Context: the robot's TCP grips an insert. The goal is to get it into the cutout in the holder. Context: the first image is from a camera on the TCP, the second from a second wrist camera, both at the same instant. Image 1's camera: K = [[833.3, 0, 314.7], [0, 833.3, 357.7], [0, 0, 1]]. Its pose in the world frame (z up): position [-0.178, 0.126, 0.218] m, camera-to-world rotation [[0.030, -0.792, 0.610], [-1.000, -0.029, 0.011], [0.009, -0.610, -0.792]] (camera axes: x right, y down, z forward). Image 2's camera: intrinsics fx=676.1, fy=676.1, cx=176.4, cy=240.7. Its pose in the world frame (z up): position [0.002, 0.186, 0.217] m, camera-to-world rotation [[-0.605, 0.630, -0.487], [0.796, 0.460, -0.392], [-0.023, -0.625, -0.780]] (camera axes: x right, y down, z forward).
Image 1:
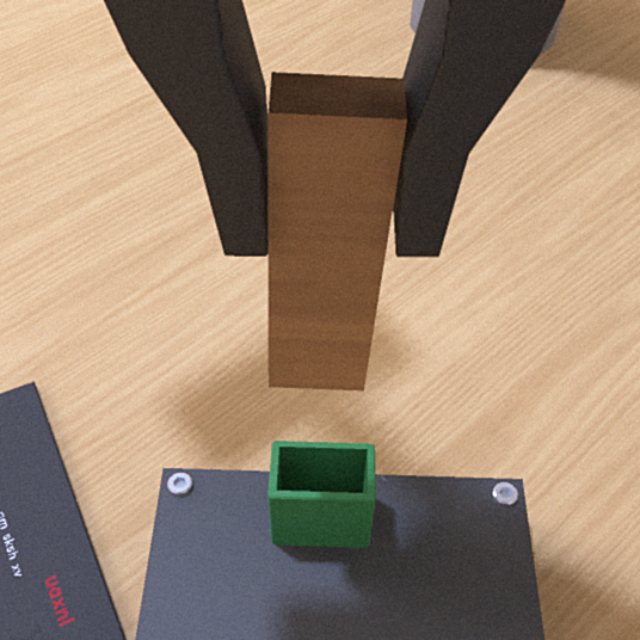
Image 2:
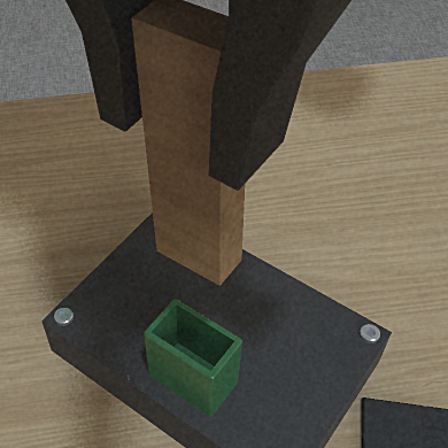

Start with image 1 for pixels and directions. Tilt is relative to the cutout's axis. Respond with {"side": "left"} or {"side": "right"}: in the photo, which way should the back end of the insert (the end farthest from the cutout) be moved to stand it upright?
{"side": "left"}
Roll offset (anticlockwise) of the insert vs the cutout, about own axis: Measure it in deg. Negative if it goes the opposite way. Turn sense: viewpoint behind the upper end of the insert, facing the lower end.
0.7
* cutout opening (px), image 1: [322, 469]
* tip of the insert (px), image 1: [316, 369]
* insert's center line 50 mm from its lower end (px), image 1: [331, 173]
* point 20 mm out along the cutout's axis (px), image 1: [324, 423]
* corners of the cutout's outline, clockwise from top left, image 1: [279, 446], [367, 449], [368, 493], [276, 490]
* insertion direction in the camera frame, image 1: [-0.01, 0.61, 0.79]
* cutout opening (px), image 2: [192, 336]
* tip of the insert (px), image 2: [198, 255]
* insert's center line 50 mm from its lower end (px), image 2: [193, 87]
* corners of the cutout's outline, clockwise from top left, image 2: [176, 304], [234, 341], [210, 371], [151, 332]
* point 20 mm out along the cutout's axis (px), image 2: [192, 298]
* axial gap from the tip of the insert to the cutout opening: 39.8 mm
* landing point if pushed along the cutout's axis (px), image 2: [198, 339]
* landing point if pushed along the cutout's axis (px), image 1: [314, 470]
